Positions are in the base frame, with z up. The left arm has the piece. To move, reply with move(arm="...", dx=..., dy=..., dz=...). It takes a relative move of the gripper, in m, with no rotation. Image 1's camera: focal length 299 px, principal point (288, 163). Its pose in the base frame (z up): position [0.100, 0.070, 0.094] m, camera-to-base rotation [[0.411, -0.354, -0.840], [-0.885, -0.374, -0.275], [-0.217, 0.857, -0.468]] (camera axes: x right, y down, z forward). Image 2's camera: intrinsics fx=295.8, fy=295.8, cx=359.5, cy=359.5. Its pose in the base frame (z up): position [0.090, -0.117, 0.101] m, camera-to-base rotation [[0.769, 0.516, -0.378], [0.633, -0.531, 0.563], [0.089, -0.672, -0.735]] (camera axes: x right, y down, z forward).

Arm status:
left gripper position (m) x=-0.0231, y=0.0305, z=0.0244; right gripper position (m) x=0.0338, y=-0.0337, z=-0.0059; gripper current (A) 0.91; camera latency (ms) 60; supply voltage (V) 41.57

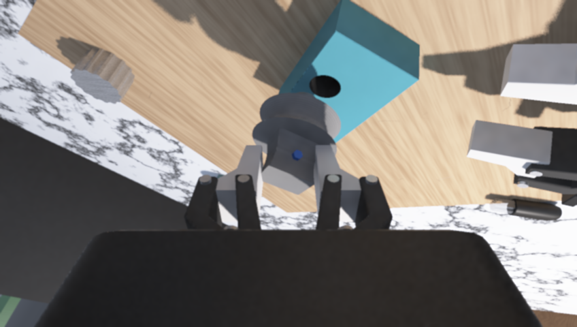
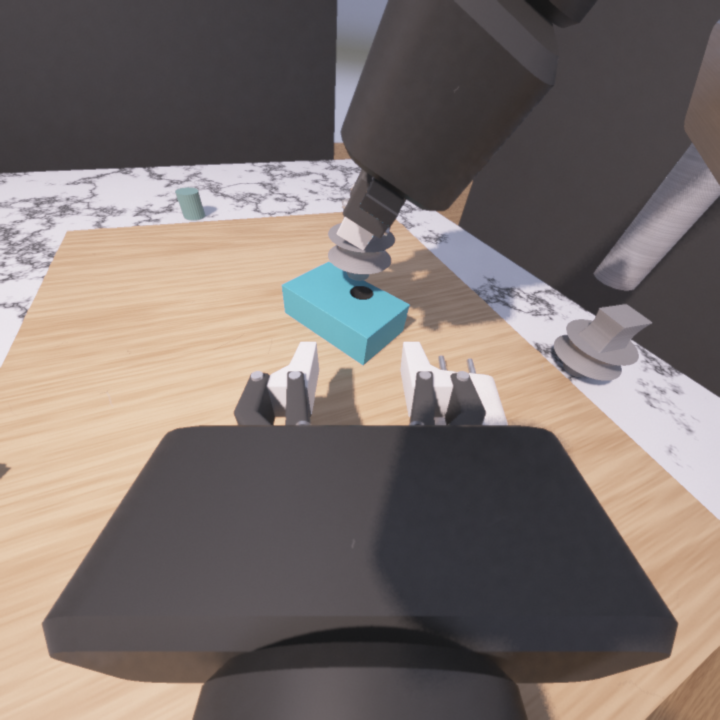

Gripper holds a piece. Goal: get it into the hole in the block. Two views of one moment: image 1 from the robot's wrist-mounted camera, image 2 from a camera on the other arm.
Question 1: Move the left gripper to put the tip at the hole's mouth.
move(arm="left", dx=0.0090, dy=-0.0061, dz=-0.0075)
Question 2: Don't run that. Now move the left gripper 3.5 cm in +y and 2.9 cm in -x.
move(arm="left", dx=-0.0290, dy=0.0350, dz=0.0000)
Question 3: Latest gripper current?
0.91 A
